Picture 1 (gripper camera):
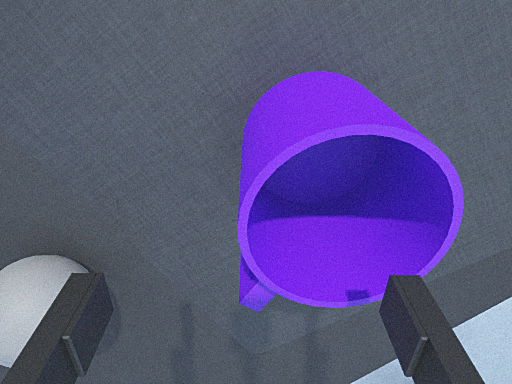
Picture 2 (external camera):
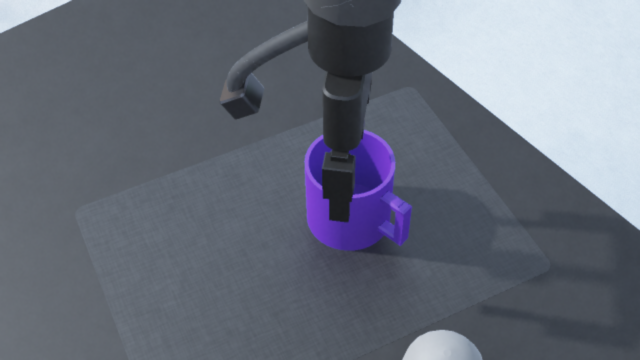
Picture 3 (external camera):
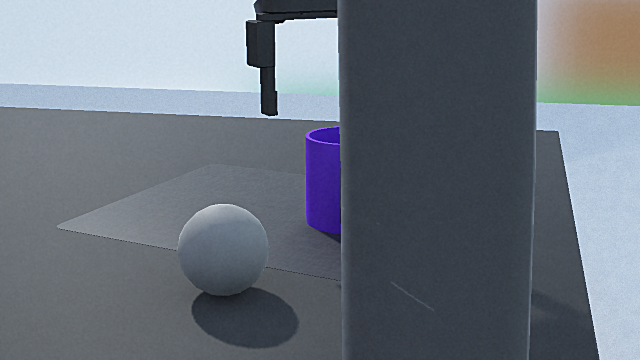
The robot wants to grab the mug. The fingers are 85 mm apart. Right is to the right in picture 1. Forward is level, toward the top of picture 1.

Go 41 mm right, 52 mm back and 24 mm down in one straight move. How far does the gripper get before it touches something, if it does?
All the way
